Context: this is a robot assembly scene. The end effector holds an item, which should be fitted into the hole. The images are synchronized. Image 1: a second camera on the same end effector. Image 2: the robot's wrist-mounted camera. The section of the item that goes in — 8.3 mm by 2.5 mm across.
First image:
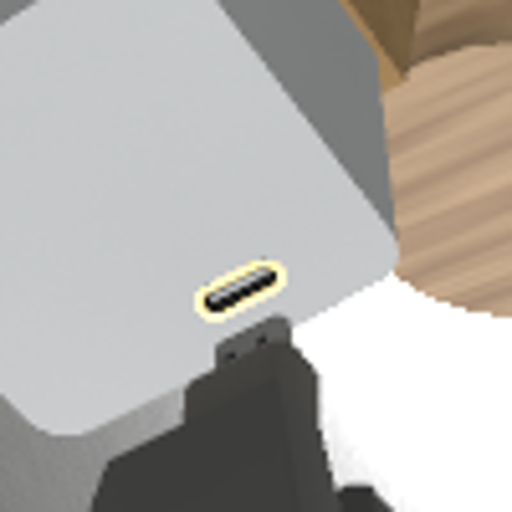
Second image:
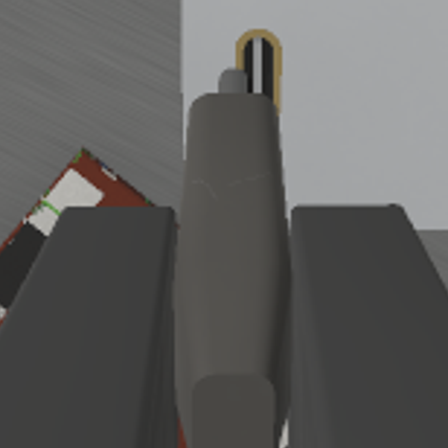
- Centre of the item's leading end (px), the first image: (252, 335)
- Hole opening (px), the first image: (239, 289)
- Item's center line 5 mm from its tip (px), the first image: (251, 368)
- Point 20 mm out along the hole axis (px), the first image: (236, 428)
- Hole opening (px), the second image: (258, 78)
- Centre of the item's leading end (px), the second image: (233, 108)
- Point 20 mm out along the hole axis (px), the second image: (261, 224)
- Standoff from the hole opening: 4.9 mm
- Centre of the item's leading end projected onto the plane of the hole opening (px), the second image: (233, 79)
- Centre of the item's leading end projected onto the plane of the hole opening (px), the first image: (252, 304)
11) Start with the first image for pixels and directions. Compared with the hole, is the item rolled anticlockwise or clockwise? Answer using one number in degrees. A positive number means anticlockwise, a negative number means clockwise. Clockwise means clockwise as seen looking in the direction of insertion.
0
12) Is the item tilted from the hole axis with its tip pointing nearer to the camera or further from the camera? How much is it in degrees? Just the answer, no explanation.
Further, 1 degree
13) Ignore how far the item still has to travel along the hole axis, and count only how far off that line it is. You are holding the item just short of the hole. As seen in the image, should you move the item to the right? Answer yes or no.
No
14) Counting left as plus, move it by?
1.4 mm
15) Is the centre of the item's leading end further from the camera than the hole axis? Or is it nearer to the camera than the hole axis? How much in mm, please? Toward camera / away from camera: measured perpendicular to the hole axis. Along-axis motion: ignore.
Further, 1.8 mm
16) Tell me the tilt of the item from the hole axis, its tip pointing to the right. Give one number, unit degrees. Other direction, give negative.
1
